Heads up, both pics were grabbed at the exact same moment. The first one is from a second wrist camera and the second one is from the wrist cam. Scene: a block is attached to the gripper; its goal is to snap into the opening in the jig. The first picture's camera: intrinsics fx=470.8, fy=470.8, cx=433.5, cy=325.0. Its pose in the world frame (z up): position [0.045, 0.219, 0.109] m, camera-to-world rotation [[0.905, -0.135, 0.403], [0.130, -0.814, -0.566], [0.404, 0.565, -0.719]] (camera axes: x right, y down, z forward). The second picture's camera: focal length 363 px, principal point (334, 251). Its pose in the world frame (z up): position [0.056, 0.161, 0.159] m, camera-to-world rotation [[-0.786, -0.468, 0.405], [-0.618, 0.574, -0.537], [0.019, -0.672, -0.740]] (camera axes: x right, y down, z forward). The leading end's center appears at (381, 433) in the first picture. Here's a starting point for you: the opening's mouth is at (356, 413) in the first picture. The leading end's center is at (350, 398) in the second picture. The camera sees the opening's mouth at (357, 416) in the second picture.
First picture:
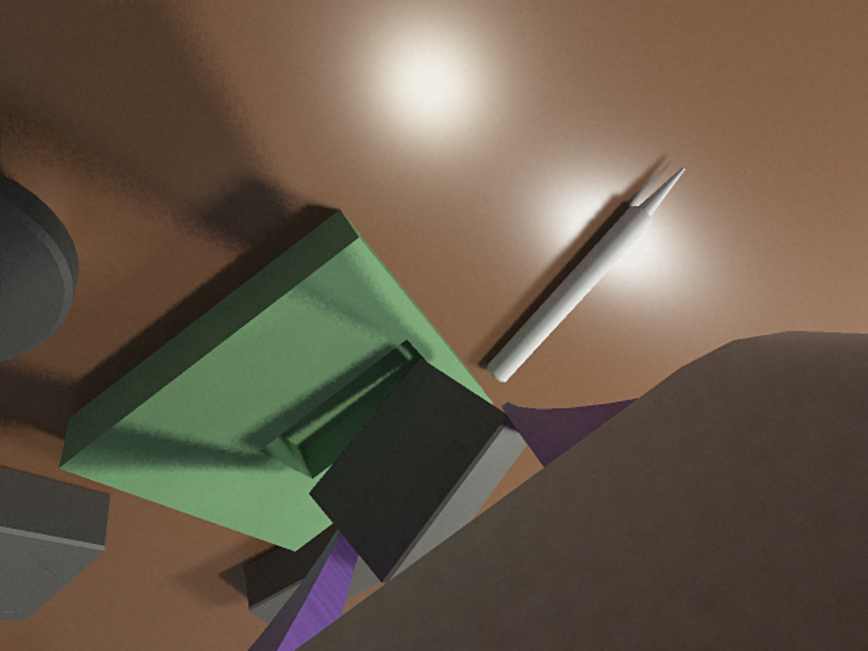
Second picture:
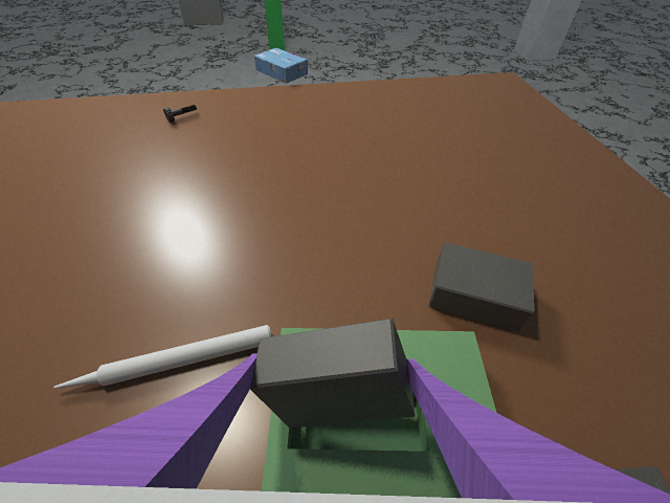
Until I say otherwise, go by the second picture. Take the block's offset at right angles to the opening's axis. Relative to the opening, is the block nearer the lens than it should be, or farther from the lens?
Farther
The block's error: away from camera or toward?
Away from the camera.
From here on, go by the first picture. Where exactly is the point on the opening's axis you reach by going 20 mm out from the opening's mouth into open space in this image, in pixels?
(378, 467)
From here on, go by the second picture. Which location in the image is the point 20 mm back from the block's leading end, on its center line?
(333, 371)
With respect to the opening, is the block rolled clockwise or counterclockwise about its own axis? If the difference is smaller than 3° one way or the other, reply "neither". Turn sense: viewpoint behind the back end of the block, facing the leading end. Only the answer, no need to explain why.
neither
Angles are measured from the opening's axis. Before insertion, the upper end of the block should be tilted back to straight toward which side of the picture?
Right
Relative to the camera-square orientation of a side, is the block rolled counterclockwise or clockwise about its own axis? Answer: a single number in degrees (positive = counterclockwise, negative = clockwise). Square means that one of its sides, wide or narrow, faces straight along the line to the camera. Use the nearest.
-31
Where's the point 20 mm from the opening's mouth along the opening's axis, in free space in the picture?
(361, 395)
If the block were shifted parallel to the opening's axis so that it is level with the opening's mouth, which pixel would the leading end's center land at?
(349, 406)
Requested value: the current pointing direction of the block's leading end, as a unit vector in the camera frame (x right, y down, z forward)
[0.30, 0.70, 0.65]
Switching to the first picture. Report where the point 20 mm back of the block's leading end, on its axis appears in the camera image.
(428, 475)
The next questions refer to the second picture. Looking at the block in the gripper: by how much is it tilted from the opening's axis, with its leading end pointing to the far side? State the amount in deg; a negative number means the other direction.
-1
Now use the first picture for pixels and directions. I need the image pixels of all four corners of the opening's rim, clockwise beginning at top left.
(259, 450), (406, 339), (443, 380), (312, 479)
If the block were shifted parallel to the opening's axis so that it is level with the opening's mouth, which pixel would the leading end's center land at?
(371, 412)
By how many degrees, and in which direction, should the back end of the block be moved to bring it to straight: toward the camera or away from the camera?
2°, away from the camera
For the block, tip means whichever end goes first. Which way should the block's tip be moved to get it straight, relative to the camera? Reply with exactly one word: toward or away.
toward
